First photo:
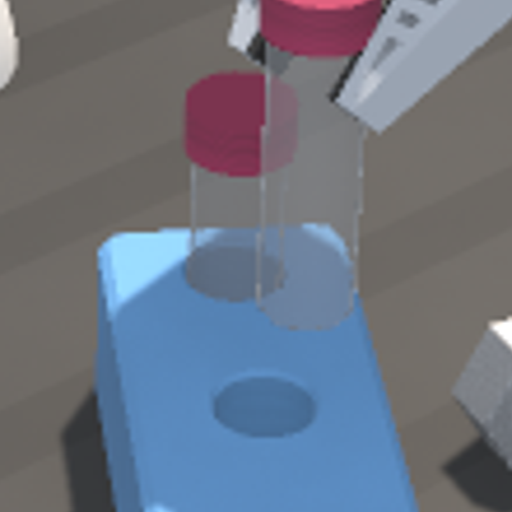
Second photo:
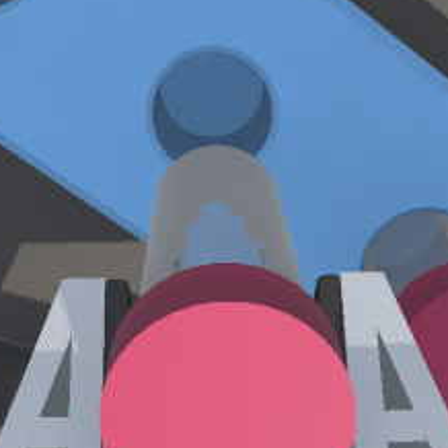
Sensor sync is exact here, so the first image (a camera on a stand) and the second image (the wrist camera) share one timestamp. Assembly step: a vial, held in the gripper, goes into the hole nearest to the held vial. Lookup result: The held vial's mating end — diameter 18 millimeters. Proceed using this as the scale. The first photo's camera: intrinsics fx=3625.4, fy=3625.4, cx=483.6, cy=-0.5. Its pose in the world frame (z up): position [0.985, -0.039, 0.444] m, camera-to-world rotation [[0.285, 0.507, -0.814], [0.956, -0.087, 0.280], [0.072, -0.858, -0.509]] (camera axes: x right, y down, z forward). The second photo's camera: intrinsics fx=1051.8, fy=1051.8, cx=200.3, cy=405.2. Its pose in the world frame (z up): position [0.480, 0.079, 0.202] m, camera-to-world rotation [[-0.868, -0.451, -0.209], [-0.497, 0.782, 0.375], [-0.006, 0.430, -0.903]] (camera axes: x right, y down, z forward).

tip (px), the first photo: x=305, y=305
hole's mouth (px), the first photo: x=265, y=403
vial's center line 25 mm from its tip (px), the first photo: x=311, y=192
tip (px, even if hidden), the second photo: x=216, y=206
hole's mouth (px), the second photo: x=212, y=115
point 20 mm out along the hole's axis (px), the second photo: x=213, y=142
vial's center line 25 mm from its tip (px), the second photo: x=219, y=259
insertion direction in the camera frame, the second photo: [0.01, -0.43, 0.90]
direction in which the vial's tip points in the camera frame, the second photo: [0.00, -0.43, 0.90]
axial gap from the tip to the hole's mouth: 17.3 mm
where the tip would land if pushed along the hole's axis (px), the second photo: x=215, y=178
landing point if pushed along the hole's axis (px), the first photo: x=300, y=381

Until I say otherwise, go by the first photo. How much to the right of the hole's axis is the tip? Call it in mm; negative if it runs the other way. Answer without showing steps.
6.4

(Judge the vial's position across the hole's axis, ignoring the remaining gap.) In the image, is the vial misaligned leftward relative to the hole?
No

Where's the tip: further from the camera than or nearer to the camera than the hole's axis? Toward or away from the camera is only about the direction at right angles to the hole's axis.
further

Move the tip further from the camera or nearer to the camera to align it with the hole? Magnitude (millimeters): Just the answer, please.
7.4 mm nearer
